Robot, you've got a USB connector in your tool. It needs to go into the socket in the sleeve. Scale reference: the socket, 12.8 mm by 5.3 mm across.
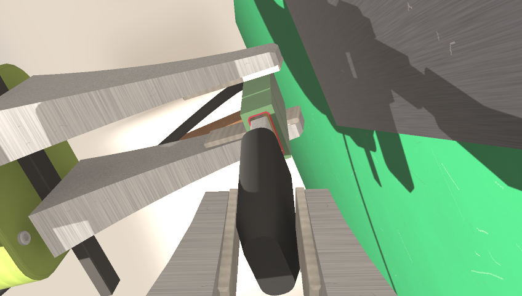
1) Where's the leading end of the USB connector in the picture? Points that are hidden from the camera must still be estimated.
x=266, y=137
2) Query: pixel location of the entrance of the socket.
x=266, y=136
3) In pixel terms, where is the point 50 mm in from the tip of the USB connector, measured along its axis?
x=269, y=265
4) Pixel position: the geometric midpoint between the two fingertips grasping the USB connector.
x=267, y=210
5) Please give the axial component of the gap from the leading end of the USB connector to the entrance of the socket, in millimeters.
0.6 mm
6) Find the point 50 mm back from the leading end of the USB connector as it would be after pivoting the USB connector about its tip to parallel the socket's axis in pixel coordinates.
x=269, y=247
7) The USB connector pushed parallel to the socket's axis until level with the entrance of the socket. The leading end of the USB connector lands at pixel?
x=266, y=136
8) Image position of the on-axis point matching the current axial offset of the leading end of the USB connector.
x=266, y=137
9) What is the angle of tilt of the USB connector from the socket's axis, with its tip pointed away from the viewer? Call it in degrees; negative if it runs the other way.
-4
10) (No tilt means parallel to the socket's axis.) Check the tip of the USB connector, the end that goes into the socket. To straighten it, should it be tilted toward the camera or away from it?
Away from it
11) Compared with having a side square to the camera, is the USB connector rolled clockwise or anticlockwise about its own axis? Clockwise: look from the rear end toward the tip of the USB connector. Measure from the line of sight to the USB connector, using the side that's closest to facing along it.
Anticlockwise
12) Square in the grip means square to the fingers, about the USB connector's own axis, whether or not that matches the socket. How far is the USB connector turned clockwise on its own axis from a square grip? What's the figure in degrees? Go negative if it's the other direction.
-19
